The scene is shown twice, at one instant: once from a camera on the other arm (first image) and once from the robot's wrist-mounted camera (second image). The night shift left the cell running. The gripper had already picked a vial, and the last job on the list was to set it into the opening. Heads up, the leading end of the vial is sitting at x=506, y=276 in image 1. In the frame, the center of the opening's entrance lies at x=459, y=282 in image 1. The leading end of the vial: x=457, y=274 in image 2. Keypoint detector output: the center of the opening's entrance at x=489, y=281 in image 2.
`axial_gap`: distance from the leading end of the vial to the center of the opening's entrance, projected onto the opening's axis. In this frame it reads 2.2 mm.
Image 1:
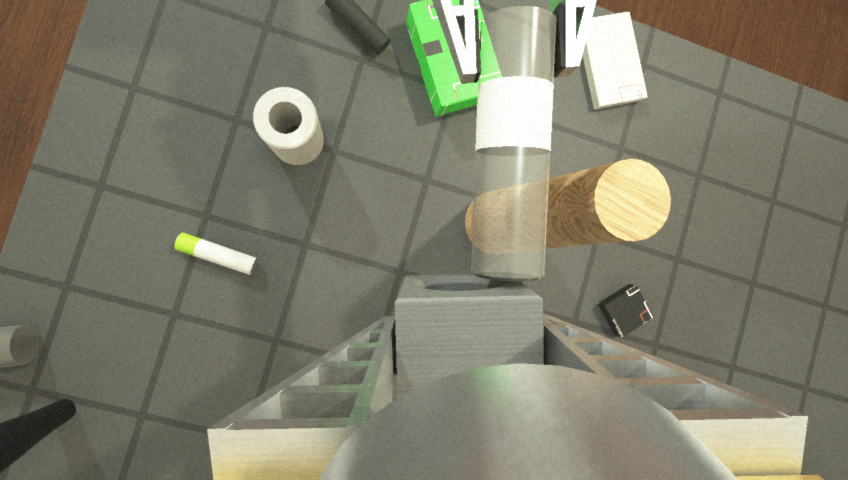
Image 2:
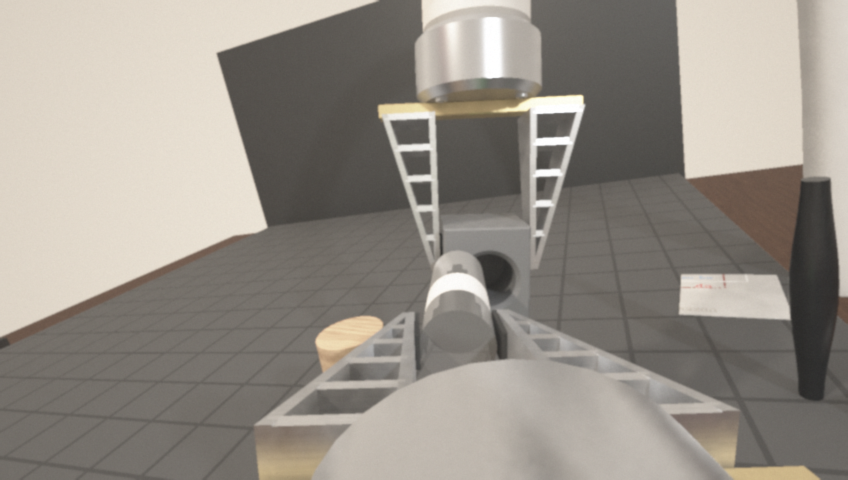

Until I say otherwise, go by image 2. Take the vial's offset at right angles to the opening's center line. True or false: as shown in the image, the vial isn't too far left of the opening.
False
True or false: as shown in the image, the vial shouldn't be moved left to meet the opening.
True
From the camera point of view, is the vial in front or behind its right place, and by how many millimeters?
In front, 8.3 mm
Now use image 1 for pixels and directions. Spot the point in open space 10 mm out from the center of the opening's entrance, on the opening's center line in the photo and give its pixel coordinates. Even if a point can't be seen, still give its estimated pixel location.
x=458, y=249
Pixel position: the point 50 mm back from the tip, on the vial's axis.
x=514, y=102
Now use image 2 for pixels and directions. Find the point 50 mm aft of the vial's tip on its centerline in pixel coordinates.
x=457, y=316
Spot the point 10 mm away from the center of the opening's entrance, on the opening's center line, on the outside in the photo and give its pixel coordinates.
x=492, y=288
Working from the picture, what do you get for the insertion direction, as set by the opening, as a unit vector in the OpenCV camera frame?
[0.03, -0.19, 0.98]
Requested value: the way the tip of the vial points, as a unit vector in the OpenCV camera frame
[0.09, -0.19, 0.98]
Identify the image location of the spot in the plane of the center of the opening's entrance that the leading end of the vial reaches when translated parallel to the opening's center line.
x=457, y=272
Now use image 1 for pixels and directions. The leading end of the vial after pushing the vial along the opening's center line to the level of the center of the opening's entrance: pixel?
x=507, y=283
